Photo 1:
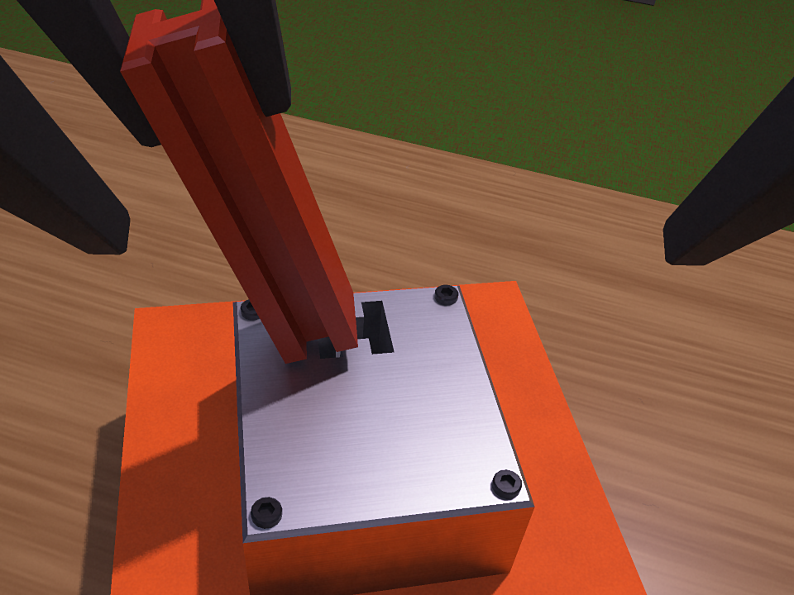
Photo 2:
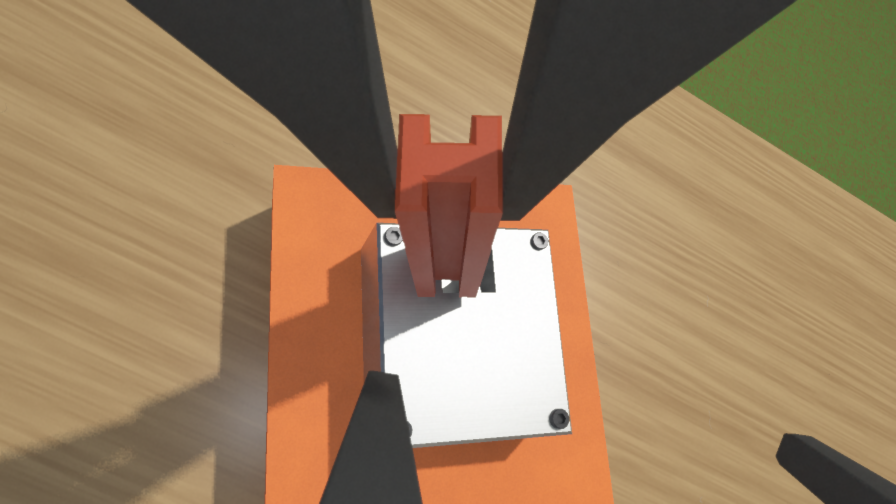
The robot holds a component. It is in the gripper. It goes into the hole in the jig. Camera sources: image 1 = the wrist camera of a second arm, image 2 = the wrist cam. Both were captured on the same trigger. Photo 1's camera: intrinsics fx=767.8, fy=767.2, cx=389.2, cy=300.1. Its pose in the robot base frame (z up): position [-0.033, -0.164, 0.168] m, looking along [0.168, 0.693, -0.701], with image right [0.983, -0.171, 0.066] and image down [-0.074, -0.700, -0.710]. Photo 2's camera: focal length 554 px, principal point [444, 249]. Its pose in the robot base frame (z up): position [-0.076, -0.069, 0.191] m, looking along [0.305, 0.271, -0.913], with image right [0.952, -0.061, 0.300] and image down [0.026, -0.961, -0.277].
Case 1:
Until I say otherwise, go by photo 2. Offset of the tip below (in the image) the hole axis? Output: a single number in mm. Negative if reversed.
3
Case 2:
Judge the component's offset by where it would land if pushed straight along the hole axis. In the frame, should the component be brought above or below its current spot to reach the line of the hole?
Above
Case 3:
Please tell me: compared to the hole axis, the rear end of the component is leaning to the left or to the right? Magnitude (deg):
left, 17.5°
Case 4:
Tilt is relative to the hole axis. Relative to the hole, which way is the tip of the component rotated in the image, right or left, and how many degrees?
Right, 17.5 degrees
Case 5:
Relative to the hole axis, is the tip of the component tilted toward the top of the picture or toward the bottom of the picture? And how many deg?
up, 1.8°
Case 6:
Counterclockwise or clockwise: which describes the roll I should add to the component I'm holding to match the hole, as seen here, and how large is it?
Counterclockwise, 4.5°.
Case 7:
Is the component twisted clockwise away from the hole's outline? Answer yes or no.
Yes
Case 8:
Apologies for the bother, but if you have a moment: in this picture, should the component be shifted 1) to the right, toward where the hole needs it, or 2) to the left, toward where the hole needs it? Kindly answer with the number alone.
1
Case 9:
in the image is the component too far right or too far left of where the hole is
too far left
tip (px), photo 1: [321, 329]
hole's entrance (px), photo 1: [352, 328]
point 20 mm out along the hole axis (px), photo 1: [355, 275]
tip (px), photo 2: [447, 269]
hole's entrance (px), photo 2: [468, 265]
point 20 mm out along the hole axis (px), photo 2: [489, 249]
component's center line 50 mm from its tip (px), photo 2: [448, 225]
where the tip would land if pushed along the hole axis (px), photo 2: [444, 271]
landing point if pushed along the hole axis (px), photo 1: [321, 337]
